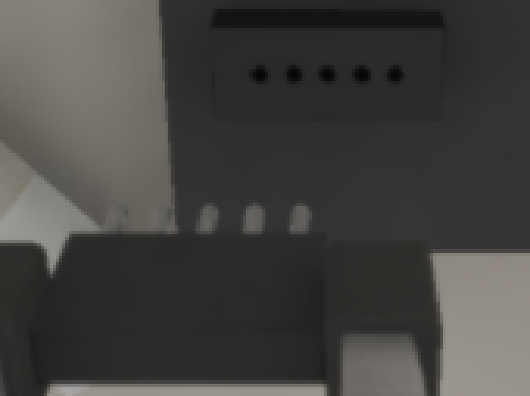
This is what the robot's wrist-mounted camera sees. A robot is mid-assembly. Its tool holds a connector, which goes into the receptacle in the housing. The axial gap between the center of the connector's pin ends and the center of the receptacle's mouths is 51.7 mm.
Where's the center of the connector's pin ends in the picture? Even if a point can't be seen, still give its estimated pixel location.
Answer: (209,212)

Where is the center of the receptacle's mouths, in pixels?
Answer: (327,75)

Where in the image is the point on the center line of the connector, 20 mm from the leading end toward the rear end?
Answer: (191,301)

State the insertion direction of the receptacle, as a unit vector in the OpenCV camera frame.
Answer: [-0.01, -0.50, 0.87]

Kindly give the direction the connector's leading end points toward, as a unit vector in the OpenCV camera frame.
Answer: [-0.01, -0.50, 0.87]

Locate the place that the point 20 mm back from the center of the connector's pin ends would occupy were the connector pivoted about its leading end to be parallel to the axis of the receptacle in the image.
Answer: (191,301)

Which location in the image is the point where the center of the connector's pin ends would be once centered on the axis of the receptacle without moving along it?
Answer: (324,228)

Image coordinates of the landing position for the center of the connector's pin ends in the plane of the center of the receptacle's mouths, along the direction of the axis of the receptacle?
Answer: (241,62)

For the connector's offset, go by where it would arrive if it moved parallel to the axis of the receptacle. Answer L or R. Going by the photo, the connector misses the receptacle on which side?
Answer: L

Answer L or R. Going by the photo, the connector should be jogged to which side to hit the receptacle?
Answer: R

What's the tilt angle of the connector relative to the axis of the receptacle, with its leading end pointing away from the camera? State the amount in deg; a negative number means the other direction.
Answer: 0

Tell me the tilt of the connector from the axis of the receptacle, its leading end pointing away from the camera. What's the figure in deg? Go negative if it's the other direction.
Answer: 0
